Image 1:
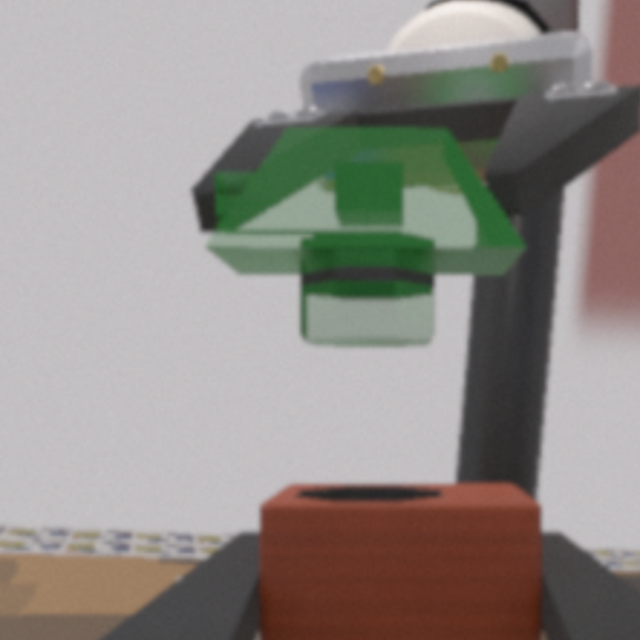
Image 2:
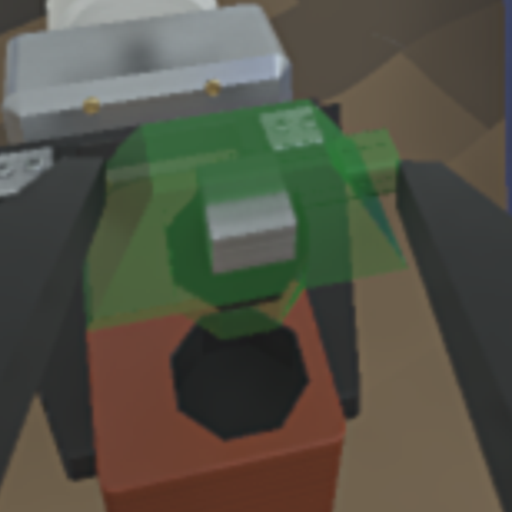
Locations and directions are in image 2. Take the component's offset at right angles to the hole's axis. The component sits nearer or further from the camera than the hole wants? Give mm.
Further, 2 mm.
